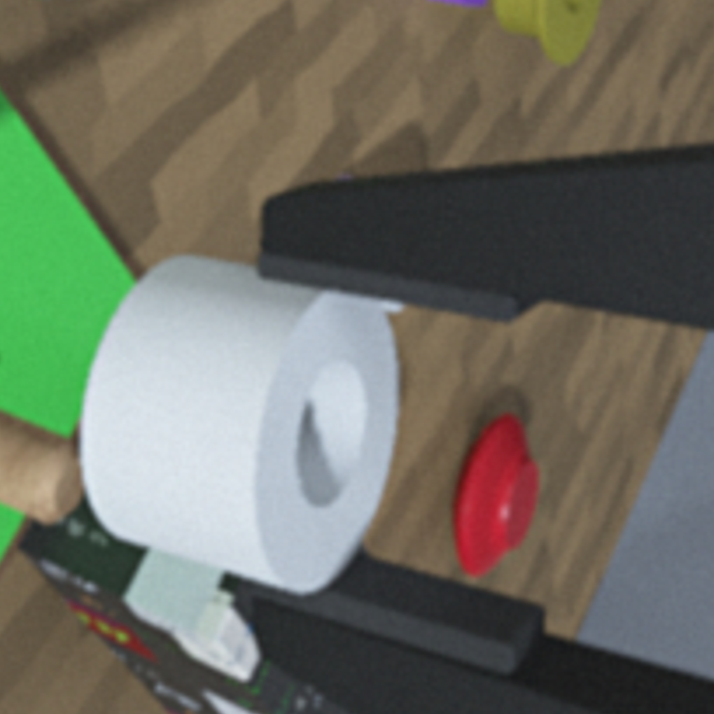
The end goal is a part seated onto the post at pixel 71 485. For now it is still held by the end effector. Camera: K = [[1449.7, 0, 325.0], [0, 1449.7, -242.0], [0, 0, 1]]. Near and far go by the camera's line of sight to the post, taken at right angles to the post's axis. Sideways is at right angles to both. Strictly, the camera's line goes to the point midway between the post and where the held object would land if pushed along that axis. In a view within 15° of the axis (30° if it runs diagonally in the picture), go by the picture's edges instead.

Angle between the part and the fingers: 0 degrees
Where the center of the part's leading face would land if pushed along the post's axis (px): (112, 373)

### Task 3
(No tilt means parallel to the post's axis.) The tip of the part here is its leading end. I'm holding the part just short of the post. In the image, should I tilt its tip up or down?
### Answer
Up

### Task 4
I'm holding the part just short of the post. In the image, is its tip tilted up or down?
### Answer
Down
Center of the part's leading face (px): (165, 393)
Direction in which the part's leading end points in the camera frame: [-0.86, 0.03, 0.51]
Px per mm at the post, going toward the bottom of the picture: 12.3
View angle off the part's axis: 56 degrees
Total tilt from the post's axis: 6 degrees
